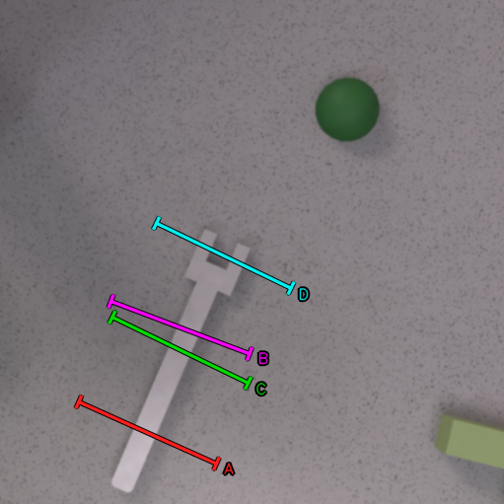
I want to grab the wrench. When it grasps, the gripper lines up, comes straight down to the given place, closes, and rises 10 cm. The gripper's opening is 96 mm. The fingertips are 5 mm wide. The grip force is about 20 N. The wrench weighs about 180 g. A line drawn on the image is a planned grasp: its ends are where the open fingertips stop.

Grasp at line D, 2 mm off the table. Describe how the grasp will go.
It's held firmly, and lifts cleanly.
